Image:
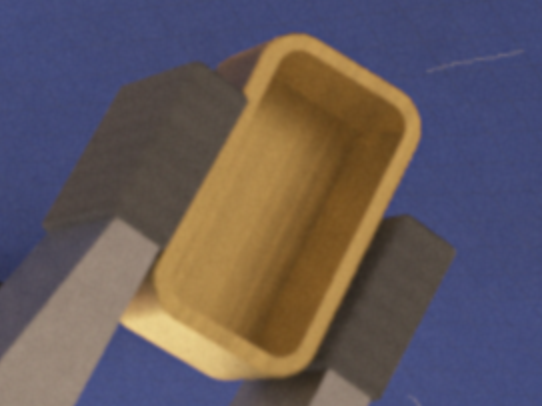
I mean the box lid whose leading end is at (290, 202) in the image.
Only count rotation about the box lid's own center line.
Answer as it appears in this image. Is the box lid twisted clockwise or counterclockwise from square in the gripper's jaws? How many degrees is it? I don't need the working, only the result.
3 degrees counterclockwise
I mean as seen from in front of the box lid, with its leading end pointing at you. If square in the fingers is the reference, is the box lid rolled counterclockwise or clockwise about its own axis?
counterclockwise
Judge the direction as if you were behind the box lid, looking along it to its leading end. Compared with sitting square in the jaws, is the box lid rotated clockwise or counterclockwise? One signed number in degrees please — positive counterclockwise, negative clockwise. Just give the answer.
-3
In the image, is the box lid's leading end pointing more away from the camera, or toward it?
toward
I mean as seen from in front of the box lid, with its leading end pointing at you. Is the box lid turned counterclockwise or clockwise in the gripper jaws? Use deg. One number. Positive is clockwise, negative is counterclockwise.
-3
